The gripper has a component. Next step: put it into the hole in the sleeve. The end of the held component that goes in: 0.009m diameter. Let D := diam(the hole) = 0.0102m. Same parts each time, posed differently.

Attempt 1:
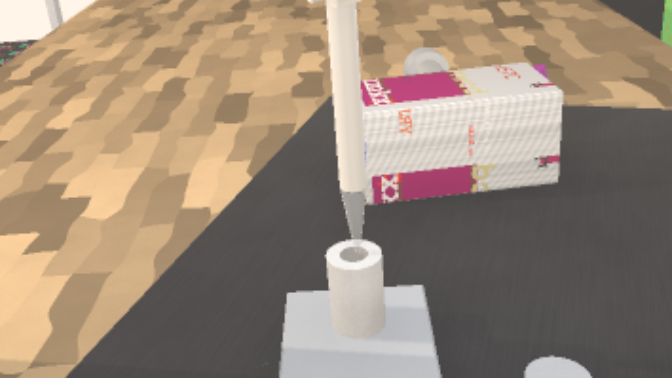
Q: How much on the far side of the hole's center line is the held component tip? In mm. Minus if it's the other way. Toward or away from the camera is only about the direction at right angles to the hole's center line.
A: 1
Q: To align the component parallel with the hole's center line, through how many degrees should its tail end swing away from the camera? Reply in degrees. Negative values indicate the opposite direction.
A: 0
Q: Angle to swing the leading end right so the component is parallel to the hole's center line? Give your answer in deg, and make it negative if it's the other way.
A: 0
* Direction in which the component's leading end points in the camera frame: [0.09, 0.91, 0.40]

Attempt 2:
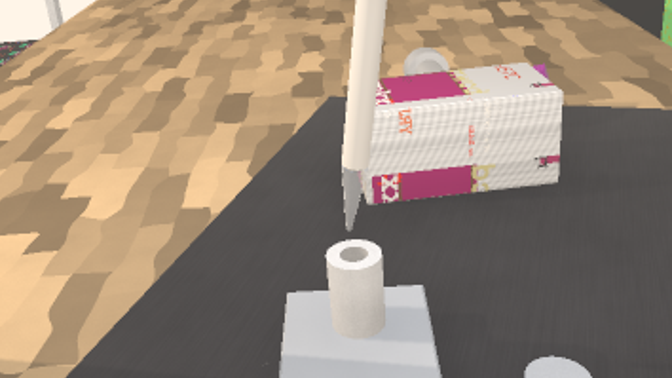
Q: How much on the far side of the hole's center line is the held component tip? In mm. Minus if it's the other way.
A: 1
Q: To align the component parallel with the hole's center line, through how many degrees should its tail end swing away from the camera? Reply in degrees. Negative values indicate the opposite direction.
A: 4
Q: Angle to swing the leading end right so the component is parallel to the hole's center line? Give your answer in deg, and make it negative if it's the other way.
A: 8
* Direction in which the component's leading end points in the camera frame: [-0.06, 0.89, 0.46]

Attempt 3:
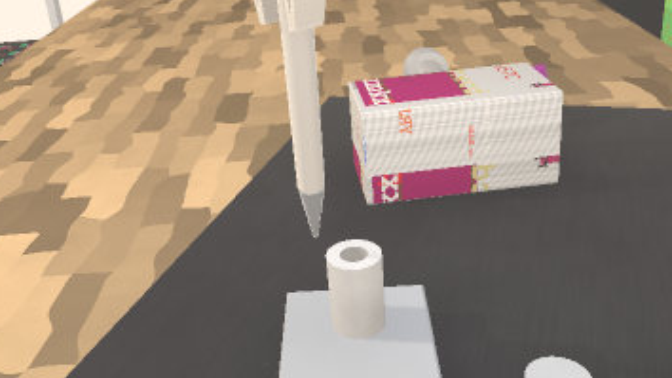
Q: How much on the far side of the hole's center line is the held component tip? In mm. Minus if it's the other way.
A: 4
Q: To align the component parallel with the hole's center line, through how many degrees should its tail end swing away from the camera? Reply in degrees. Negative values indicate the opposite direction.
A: 19
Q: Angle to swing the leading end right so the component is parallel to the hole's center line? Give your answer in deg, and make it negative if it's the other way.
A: 1
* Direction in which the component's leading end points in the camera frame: [0.07, 0.74, 0.67]
